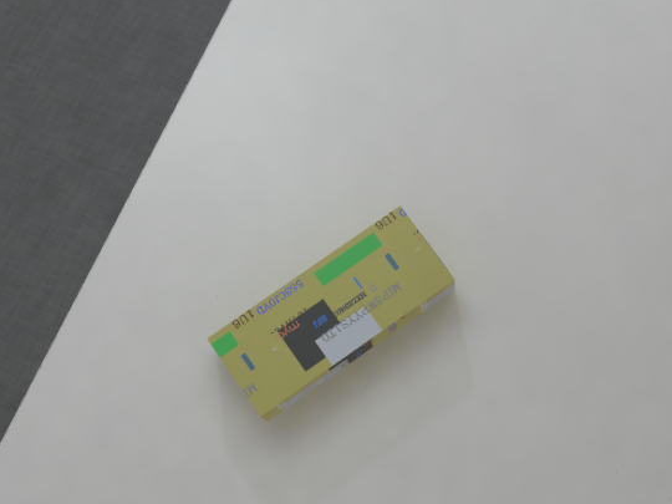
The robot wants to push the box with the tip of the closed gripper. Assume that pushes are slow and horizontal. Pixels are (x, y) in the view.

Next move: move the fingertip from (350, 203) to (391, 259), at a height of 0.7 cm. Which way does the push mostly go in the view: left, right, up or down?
down

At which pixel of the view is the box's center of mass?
(334, 313)

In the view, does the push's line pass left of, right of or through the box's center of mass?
Right of it

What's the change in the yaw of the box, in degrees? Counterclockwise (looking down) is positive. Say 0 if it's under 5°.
-18
